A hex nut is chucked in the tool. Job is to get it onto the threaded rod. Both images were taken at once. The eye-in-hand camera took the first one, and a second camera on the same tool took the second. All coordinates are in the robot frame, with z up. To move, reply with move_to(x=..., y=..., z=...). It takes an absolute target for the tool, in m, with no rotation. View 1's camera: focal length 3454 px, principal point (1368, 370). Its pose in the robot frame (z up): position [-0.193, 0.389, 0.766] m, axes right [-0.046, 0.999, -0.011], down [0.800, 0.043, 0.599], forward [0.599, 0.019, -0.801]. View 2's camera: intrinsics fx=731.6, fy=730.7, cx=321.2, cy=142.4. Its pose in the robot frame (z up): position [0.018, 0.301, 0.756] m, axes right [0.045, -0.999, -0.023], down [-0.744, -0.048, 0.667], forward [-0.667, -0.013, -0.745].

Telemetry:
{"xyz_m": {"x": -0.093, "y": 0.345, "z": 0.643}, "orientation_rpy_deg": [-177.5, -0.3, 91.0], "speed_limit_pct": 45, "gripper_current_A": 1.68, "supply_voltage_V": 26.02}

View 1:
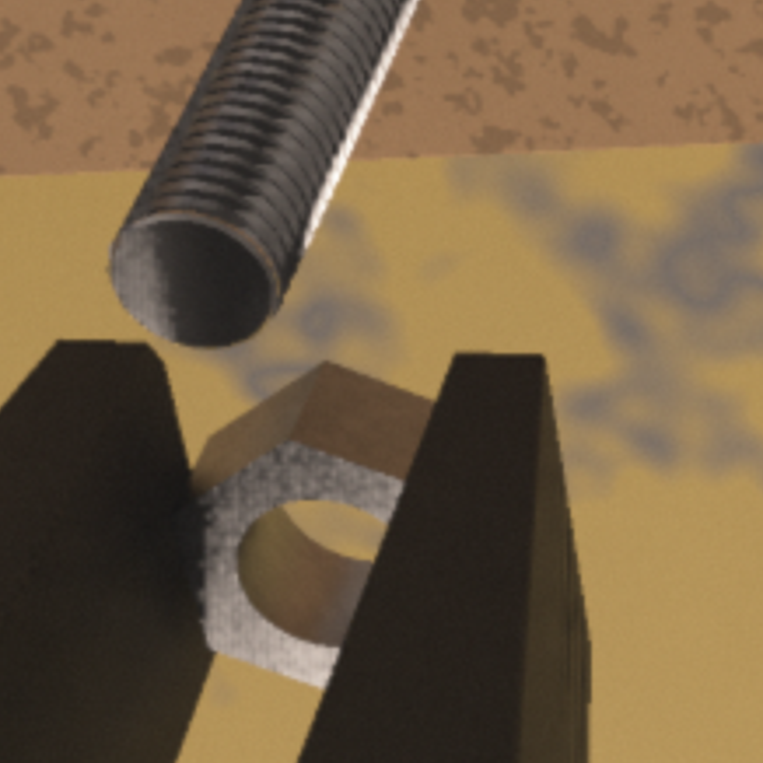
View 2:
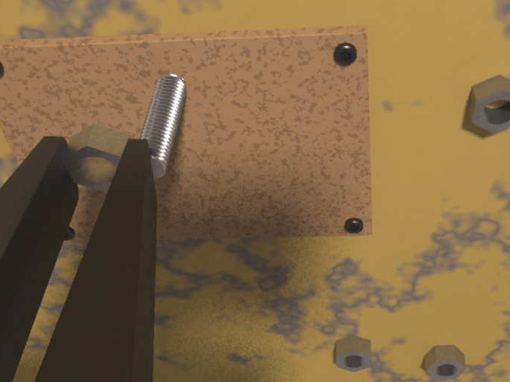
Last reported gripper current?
1.68 A

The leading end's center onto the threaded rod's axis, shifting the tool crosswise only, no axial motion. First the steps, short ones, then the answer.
Now at {"x": -0.093, "y": 0.345, "z": 0.643}
Move by {"x": -0.009, "y": -0.008, "z": 0.000}
x: -0.093 - 0.009 = -0.102
y: 0.345 - 0.008 = 0.337
z: 0.643 + 0.000 = 0.643
Answer: move_to(x=-0.102, y=0.337, z=0.643)

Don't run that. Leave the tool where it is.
move_to(x=-0.093, y=0.345, z=0.643)
